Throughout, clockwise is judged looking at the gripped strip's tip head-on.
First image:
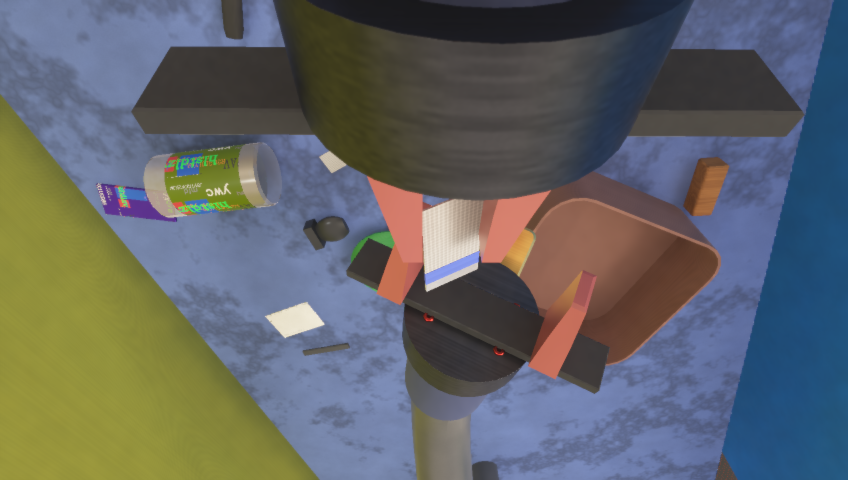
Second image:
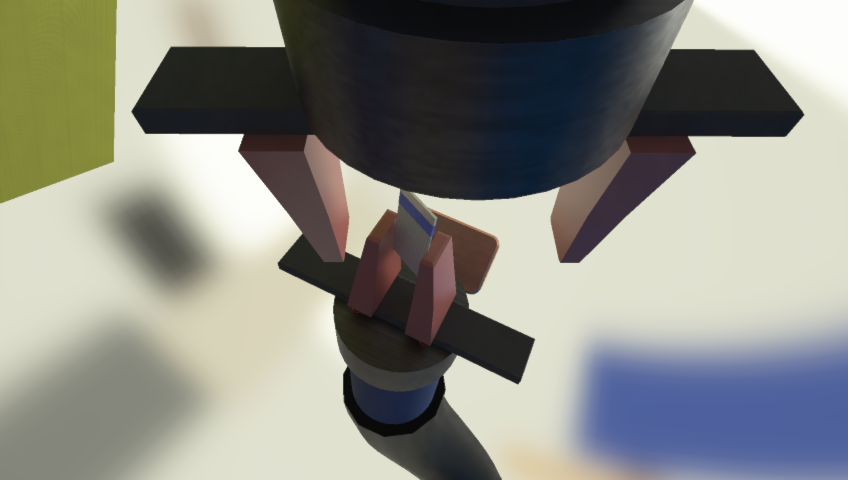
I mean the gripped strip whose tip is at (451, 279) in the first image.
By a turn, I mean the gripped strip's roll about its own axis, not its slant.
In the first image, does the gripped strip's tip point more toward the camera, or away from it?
Away
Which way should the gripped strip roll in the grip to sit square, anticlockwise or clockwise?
Anticlockwise
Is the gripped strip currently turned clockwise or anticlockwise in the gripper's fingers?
Clockwise
